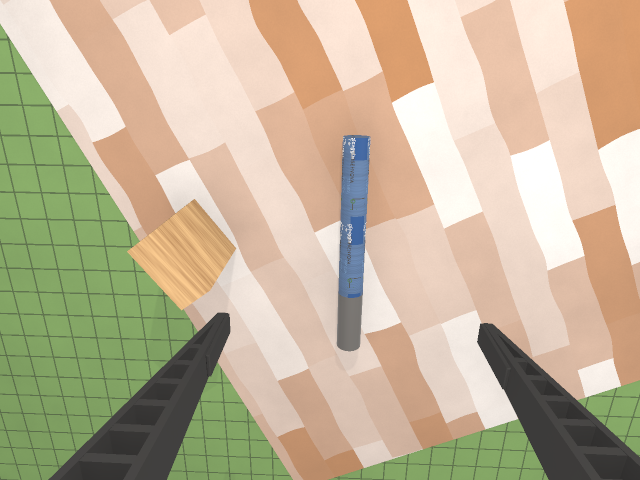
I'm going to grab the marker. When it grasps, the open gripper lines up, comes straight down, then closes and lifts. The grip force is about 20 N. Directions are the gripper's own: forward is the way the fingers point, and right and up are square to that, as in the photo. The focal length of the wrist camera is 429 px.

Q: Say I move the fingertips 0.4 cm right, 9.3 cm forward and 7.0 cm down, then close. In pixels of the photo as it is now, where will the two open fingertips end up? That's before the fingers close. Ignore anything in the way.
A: (273, 341) and (427, 347)

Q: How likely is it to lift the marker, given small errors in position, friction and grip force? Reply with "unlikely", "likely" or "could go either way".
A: likely
